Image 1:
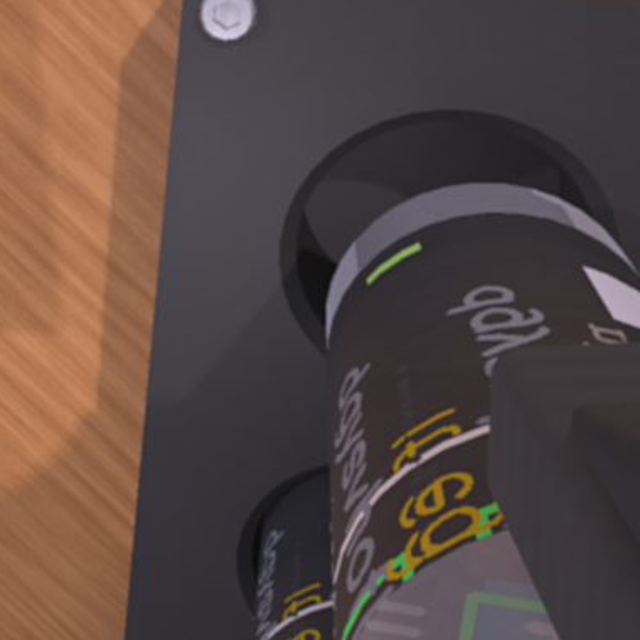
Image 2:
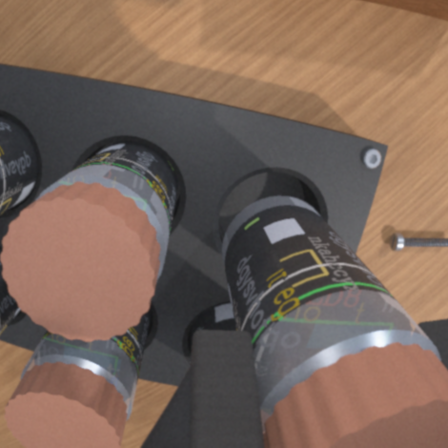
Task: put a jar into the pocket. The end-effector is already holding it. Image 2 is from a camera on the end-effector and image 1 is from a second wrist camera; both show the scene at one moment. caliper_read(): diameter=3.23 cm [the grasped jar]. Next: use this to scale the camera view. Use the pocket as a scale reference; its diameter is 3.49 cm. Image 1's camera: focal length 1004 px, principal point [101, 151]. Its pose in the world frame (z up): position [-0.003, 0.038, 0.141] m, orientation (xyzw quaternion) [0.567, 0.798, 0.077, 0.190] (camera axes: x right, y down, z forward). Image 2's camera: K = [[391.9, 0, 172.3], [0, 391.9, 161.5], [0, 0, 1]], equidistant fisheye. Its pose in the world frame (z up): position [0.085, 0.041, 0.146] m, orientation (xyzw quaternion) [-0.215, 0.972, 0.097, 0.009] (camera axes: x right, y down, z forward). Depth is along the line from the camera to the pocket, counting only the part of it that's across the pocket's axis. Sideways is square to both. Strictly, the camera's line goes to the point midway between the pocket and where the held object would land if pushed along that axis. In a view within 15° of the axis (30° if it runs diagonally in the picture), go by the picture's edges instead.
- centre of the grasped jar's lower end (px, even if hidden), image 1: [475, 314]
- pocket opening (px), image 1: [443, 263]
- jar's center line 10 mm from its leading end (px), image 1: [490, 360]
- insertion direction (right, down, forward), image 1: [0.22, -0.34, 0.92]
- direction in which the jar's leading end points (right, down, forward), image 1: [0.20, -0.31, 0.93]
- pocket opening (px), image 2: [272, 225]
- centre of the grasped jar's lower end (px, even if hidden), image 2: [274, 244]
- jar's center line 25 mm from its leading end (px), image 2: [294, 285]
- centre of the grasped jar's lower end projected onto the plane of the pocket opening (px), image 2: [268, 232]
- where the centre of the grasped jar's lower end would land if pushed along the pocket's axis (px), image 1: [464, 271]

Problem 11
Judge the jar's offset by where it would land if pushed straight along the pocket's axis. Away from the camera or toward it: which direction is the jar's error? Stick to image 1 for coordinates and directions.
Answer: Away from the camera.

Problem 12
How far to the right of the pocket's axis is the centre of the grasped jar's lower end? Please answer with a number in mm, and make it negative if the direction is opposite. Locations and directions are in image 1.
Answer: +2.2

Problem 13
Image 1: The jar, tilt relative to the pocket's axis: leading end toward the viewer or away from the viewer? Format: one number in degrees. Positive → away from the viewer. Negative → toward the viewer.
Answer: +1

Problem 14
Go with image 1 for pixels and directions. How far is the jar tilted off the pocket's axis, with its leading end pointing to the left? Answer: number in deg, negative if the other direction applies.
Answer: +2

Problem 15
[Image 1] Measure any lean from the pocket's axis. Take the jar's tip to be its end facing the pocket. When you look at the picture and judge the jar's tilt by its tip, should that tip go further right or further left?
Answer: The tip should go further right.

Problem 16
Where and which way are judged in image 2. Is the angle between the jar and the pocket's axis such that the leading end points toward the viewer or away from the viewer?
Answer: toward
